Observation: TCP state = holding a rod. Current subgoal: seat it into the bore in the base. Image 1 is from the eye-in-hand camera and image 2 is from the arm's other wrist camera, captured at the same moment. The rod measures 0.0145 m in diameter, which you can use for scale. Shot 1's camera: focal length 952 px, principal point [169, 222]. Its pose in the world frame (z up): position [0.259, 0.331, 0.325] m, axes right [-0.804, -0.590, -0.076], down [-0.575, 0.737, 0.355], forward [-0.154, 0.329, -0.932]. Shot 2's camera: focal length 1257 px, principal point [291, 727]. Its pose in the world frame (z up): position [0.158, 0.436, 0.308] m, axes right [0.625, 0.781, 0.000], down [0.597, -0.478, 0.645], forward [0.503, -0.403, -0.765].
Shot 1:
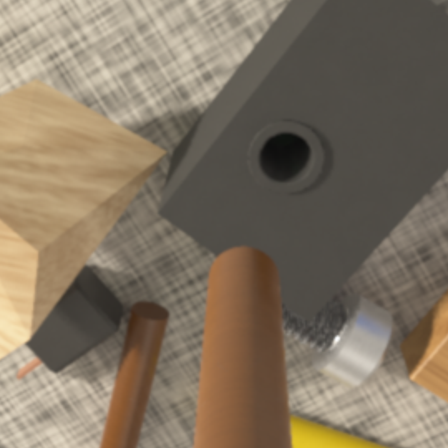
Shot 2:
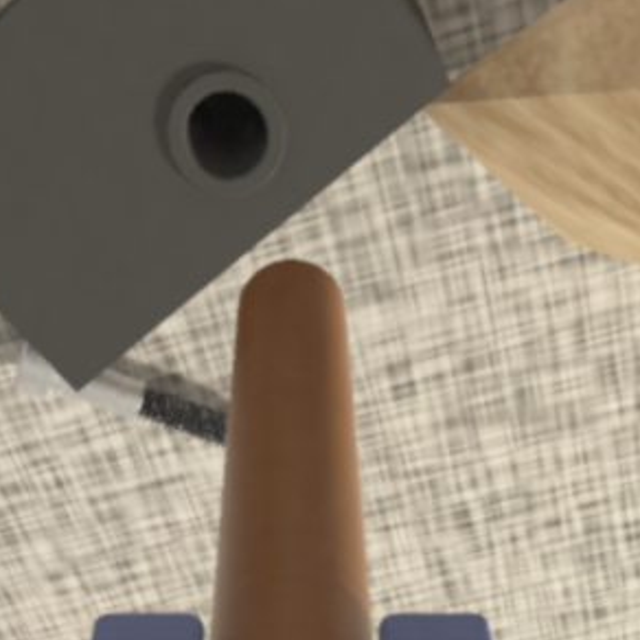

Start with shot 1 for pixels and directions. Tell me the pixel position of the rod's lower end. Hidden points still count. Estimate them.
[243, 279]
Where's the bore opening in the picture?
[286, 158]
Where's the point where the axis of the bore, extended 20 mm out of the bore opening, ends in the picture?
[289, 180]
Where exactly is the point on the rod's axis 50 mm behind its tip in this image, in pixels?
[243, 409]
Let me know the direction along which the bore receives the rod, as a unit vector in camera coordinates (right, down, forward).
[0.08, -0.36, 0.93]
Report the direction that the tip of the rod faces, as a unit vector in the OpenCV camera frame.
[0.08, -0.36, 0.93]
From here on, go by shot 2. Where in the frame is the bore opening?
[226, 136]
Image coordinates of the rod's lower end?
[291, 313]
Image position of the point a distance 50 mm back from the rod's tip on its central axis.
[291, 504]
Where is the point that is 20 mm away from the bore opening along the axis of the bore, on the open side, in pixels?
[221, 169]
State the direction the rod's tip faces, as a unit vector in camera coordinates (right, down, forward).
[0.00, -0.64, 0.76]
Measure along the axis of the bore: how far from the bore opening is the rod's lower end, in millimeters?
79.2 mm
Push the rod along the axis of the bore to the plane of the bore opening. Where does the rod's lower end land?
[291, 141]
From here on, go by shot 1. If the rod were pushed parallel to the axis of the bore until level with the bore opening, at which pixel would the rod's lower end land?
[244, 164]
